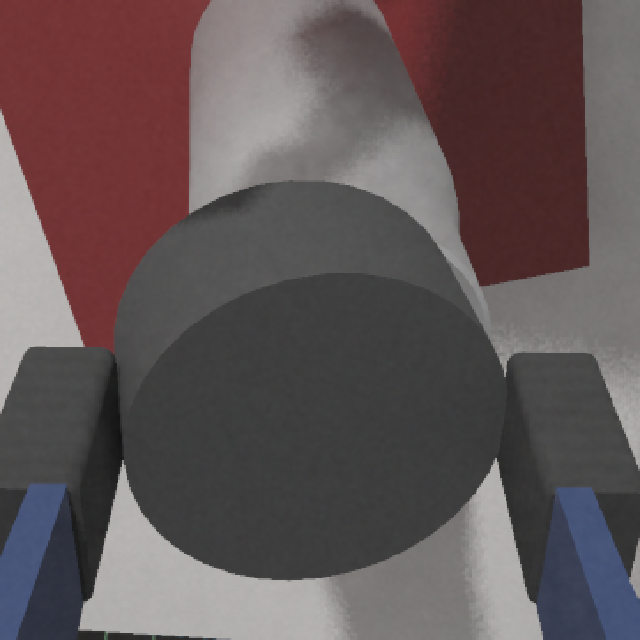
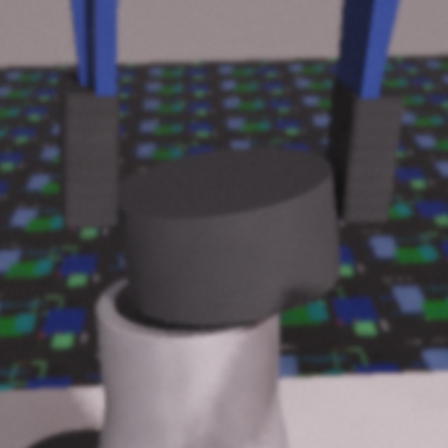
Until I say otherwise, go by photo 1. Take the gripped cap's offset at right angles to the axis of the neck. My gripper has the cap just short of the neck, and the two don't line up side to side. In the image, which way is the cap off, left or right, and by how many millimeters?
Left, 7 mm
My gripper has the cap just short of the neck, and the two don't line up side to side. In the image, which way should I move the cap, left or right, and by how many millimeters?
Right, 7 mm
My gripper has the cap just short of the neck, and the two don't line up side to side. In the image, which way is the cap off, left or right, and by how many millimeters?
Left, 7 mm
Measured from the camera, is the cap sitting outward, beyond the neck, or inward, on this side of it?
Inward
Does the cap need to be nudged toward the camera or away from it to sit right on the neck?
Away from it
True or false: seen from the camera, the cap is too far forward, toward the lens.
True
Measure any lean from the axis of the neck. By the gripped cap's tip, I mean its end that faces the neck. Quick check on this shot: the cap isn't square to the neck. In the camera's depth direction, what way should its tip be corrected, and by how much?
Away from the camera, 2.8°
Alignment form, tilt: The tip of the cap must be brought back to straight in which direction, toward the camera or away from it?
The tip must be brought back 2.8° away from the camera.
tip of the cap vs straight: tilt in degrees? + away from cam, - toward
-2.8°
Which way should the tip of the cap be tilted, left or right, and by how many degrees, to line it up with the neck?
Right, 5.4 degrees
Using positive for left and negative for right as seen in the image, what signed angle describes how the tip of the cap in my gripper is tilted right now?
5.4°
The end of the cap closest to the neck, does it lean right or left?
It leans left.
